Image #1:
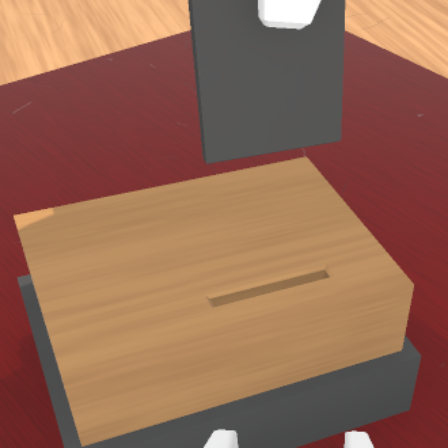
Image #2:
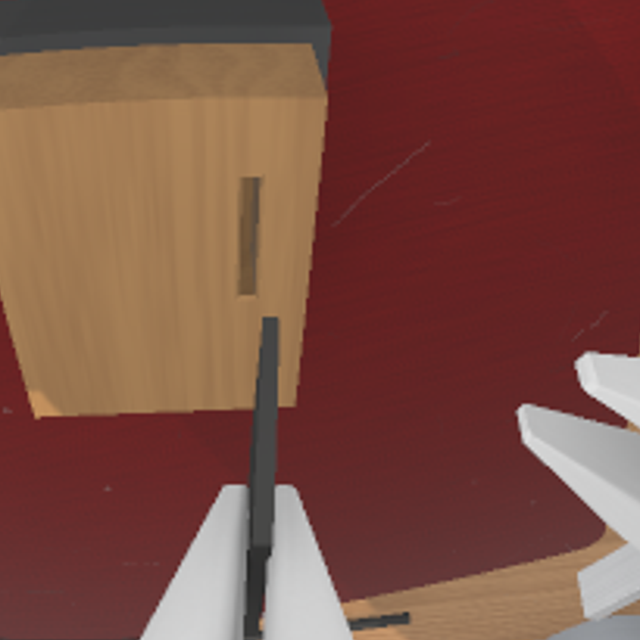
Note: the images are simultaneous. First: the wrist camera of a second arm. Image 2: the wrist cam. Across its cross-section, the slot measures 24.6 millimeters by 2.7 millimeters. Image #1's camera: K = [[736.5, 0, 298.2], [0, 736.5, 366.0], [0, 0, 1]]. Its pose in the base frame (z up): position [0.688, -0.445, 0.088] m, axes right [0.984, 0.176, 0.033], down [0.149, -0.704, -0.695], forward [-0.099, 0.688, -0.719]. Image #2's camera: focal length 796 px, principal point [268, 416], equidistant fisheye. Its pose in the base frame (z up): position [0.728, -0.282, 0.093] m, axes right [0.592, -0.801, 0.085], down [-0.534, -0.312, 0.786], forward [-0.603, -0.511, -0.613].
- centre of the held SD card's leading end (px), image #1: [273, 150]
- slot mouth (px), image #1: [271, 285]
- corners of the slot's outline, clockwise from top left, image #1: [209, 296], [324, 267], [330, 275], [214, 305]
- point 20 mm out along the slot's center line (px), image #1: [271, 198]
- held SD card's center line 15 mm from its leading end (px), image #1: [270, 58]
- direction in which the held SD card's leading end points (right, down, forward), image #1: [0.01, 0.77, 0.64]
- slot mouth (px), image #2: [249, 242]
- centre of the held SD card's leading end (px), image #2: [264, 379]
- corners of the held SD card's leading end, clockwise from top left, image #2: [263, 315], [280, 316], [265, 434], [251, 433]
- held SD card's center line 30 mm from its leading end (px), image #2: [255, 580]
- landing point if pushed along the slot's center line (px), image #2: [249, 241]
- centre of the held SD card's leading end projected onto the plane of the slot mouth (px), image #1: [272, 285]

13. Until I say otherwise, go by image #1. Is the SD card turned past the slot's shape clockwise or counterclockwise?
clockwise

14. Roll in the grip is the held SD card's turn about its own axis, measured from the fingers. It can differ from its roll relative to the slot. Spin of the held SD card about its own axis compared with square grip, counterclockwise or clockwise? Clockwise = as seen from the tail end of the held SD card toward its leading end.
clockwise

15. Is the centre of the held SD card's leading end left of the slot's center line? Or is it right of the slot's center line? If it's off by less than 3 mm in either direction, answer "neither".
neither

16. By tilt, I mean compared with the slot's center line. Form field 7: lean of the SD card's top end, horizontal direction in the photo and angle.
Left, 2°

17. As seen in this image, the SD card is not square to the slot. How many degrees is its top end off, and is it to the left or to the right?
2 degrees, to the left

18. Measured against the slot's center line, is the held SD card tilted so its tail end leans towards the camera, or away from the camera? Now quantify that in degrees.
away, 6°

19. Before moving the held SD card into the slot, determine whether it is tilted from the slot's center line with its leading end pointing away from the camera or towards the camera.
towards
